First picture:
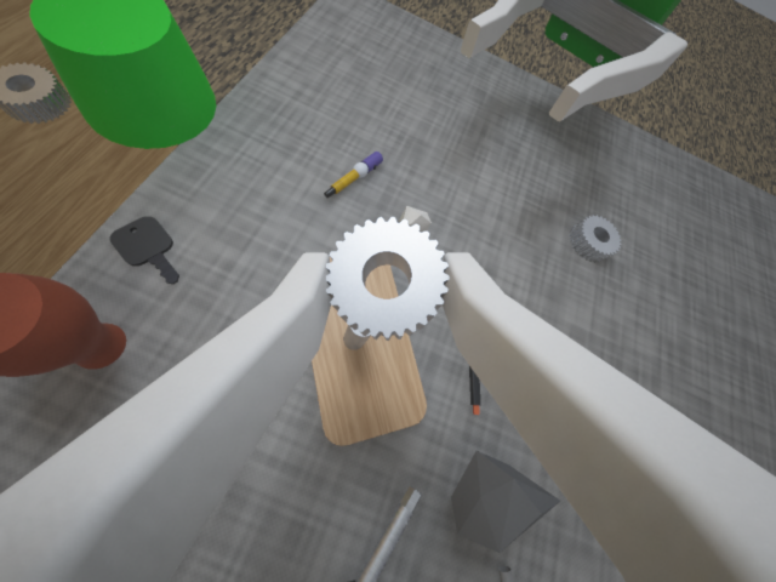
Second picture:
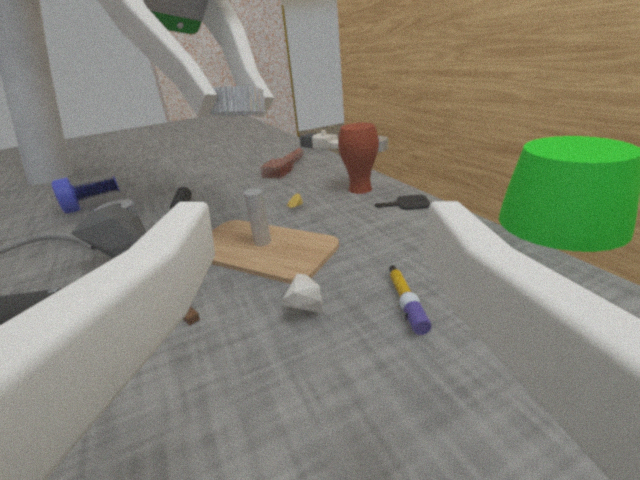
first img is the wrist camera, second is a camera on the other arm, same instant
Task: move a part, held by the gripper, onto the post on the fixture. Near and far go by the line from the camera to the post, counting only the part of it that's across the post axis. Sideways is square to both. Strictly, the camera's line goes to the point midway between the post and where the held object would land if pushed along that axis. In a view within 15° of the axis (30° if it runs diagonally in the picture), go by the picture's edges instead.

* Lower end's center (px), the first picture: (387,286)
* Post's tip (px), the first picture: (363,322)
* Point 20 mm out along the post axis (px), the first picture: (369,312)
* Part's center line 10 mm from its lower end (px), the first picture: (386,278)
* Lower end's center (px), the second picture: (237,113)
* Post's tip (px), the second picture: (253,191)
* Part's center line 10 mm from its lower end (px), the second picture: (235,97)
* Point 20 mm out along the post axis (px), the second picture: (248,165)
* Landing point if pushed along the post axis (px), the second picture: (252,191)
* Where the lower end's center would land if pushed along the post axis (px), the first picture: (364,324)
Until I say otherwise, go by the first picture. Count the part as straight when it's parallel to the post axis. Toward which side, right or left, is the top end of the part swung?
left
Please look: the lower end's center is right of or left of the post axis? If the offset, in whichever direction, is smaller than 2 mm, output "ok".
ok
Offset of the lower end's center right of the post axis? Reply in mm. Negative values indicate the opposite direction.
0.7
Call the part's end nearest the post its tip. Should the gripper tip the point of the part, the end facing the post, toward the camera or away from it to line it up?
Toward the camera
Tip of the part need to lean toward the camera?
Yes
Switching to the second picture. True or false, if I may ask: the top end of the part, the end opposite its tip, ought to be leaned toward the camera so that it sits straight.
True
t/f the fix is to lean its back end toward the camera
true
